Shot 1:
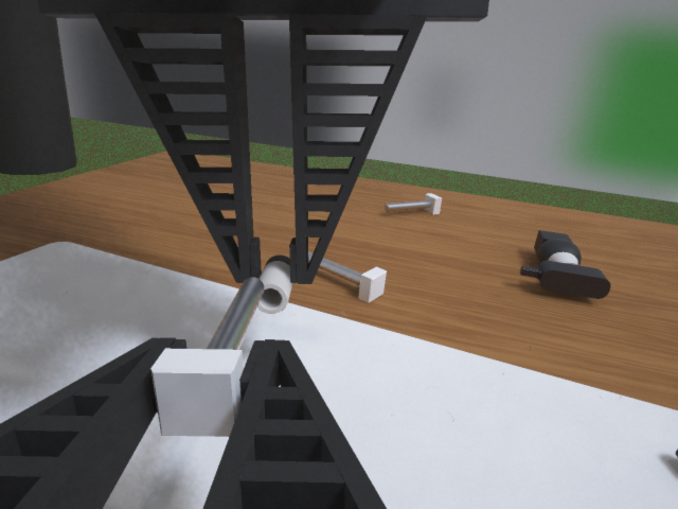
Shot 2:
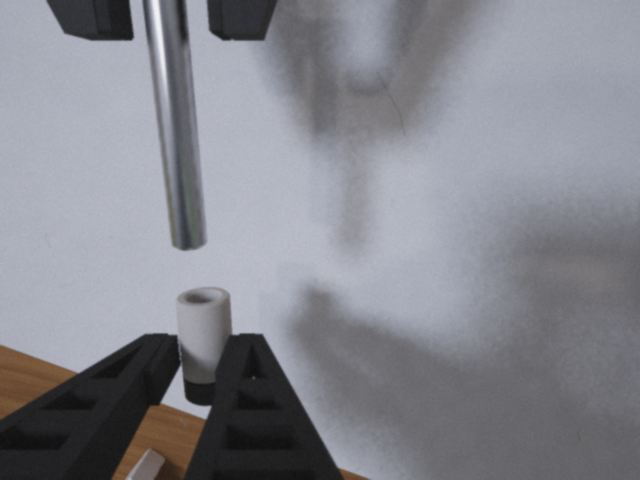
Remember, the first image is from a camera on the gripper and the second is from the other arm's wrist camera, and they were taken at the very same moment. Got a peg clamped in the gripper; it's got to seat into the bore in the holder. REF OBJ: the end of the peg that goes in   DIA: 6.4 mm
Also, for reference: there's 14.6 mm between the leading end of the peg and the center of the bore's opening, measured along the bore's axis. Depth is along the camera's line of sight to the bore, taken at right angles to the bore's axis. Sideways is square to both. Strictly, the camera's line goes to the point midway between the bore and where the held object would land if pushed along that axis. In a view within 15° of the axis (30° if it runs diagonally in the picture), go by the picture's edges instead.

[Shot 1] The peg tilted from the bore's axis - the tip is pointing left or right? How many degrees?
1° right

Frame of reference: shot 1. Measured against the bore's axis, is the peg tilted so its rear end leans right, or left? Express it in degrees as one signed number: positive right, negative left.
-1

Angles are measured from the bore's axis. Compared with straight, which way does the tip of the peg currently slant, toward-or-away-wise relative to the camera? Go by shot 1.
Away from the camera

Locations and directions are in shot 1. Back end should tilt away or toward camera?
away

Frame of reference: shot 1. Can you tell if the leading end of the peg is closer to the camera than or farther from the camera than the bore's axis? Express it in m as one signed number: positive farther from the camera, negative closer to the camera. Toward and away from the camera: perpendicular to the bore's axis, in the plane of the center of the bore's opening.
-0.010
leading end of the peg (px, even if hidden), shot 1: x=253, y=286
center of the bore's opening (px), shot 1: x=270, y=299
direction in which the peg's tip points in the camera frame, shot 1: [0.01, -0.33, 0.94]
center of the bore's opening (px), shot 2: x=203, y=295
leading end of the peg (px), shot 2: x=190, y=246
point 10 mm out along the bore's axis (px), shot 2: x=199, y=251
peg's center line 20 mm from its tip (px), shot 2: x=178, y=132
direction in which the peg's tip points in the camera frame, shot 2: [0.00, 0.95, 0.31]
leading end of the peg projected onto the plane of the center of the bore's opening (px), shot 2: x=196, y=320
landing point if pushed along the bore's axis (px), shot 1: x=262, y=265
